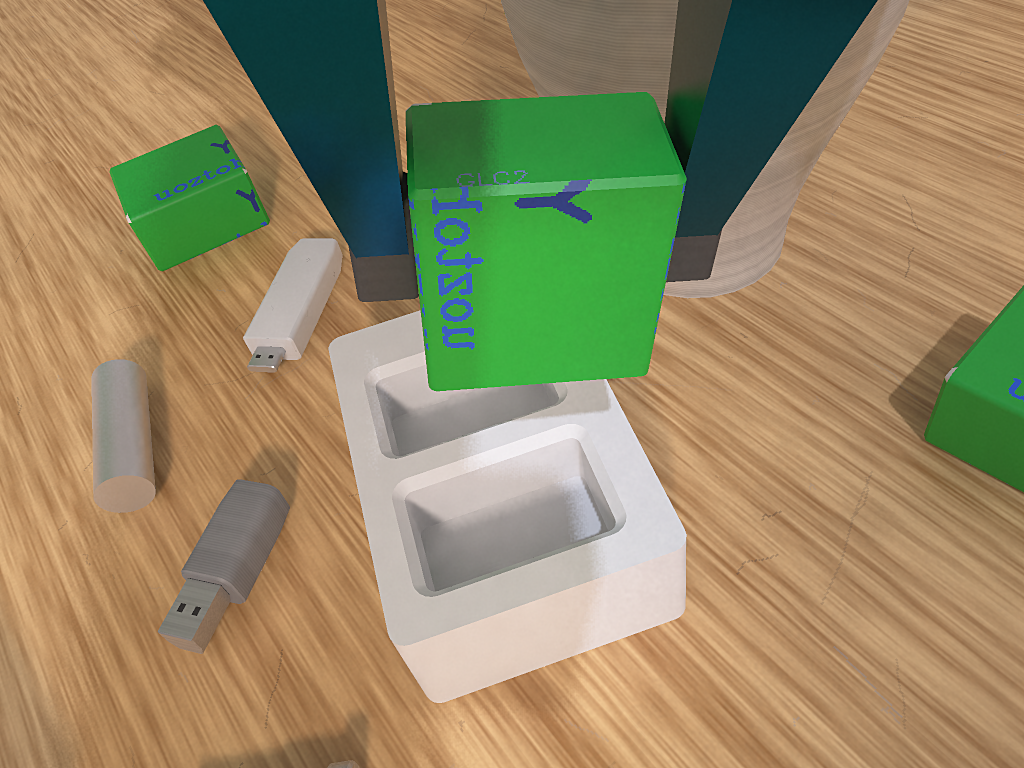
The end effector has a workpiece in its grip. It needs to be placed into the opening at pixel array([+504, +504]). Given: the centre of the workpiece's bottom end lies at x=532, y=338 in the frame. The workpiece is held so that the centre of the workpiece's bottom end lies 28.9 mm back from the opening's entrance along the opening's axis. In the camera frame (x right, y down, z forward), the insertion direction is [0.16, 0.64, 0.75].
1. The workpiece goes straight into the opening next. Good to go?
No. Tilt the workpiece's upper end 9° left, pivoting on its lower end. Turn it 11° counterclockwise, as seen from its upper end. Move the workpiece 11 mm left and 10 mm toward the camera. Then slide it straight in.
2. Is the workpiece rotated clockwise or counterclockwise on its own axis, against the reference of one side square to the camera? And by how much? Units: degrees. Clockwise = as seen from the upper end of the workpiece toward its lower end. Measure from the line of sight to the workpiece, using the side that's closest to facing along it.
Counterclockwise, 8°
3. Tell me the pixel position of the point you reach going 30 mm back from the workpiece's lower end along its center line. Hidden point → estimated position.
x=538, y=181
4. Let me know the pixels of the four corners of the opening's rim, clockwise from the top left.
x=400, y=489, x=575, y=429, x=618, y=521, x=425, y=589
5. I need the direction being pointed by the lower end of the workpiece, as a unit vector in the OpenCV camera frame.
[0.00, 0.65, 0.76]
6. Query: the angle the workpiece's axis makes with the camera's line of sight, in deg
44°
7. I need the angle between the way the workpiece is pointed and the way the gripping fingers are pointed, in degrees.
0°
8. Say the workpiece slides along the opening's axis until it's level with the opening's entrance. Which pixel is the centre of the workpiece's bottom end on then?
x=553, y=445
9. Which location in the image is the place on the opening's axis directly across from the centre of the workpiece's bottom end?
x=474, y=403
